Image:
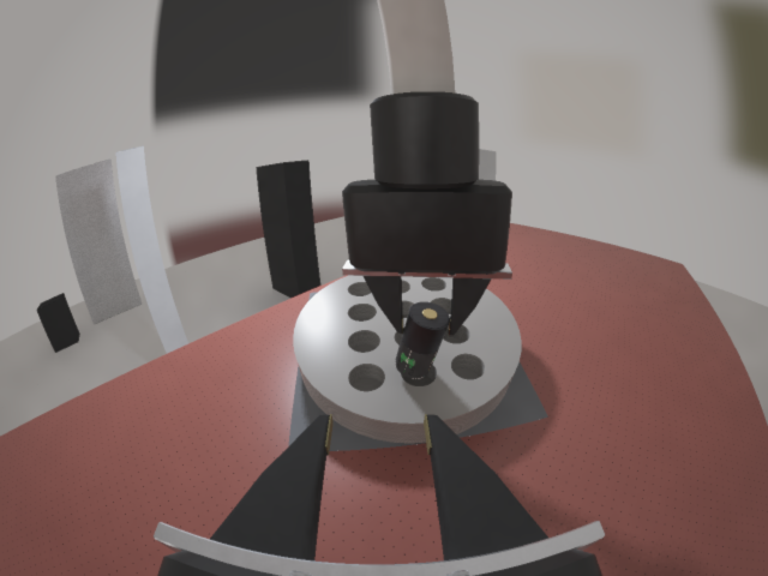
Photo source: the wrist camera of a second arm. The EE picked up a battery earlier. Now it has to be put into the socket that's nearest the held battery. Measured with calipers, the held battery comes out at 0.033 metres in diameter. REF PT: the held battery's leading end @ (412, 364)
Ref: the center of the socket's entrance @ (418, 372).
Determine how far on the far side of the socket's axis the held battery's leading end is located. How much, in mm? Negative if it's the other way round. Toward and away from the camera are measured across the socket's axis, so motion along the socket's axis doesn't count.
3

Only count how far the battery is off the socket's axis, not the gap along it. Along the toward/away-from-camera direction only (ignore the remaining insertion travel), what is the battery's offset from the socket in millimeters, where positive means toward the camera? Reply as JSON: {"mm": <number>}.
{"mm": -3}

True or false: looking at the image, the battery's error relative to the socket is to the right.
False

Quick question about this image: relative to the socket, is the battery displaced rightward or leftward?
It's displaced leftward.
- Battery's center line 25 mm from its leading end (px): (419, 346)
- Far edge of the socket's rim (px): (419, 359)
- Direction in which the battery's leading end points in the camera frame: [-0.16, 0.80, 0.58]
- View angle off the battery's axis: 42 degrees
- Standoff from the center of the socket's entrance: 7 mm
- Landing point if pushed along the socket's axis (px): (412, 369)
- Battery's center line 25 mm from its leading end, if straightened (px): (414, 345)
